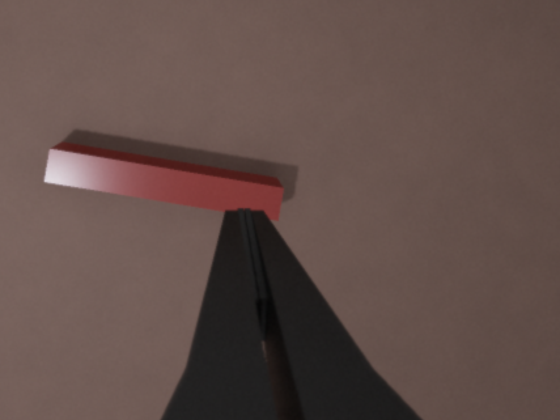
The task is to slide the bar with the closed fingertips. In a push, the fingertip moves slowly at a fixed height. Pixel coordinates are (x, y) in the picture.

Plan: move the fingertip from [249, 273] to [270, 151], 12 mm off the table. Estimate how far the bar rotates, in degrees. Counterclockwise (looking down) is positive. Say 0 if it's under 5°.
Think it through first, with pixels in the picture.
In the picture, it goes mostly up.
The center of mass is at [165, 179].
The push's line passes right of the center of mass.
Pushing up, right of the center of mass, turns it counterclockwise.
Answer: 26
